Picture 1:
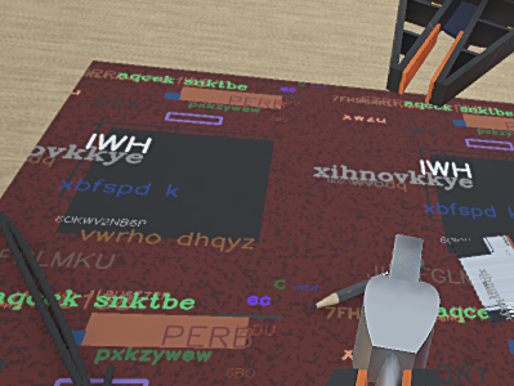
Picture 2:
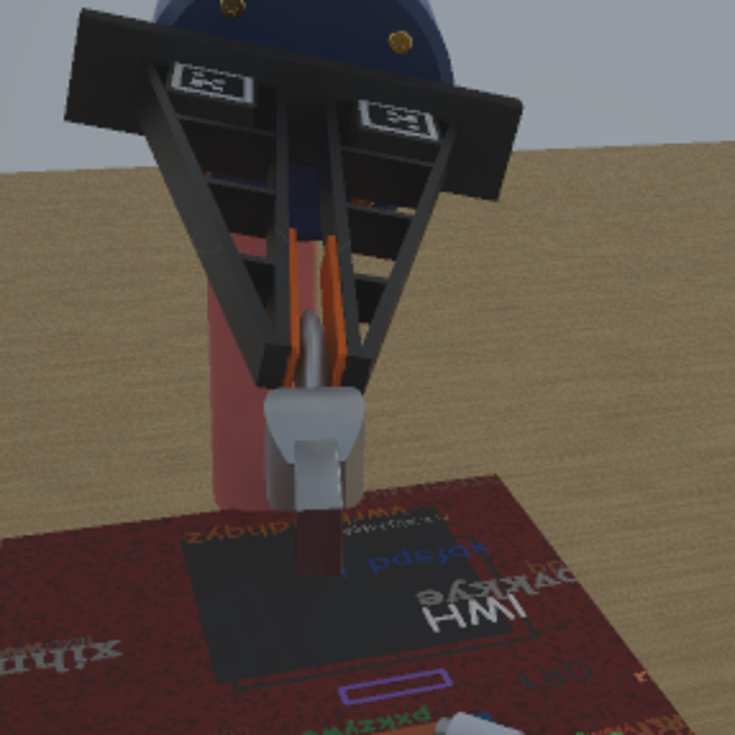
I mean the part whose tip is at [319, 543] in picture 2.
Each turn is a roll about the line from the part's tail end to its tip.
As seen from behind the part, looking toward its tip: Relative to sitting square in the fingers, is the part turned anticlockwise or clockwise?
Clockwise
